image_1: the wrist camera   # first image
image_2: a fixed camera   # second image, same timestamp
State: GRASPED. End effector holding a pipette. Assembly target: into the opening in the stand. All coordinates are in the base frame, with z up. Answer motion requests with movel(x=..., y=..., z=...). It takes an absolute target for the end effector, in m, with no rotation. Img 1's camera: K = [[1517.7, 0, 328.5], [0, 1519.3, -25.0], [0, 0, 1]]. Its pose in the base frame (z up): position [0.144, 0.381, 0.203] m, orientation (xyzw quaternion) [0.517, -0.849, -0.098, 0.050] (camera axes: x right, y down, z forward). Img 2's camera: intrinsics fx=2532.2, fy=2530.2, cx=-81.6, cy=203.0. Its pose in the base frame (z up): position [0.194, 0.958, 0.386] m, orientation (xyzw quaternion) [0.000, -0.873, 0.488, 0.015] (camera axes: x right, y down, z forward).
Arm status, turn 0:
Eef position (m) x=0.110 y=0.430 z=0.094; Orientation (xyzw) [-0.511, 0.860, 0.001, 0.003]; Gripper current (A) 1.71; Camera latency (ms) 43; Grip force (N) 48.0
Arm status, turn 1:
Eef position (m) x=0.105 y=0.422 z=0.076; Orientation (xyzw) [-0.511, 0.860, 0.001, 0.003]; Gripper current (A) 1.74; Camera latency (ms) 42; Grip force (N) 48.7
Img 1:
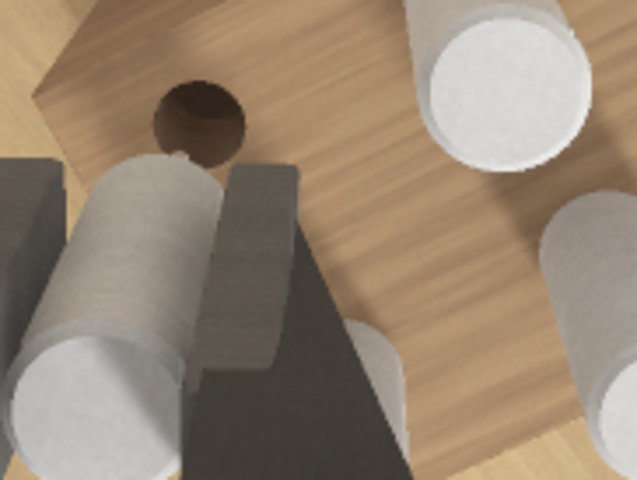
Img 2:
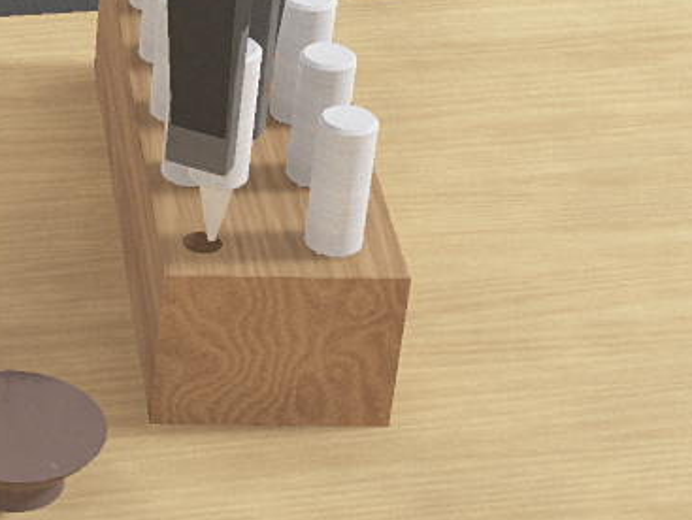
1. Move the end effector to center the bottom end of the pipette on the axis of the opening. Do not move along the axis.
movel(x=0.107, y=0.419, z=0.076)
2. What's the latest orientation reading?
[-0.511, 0.860, 0.001, 0.003]
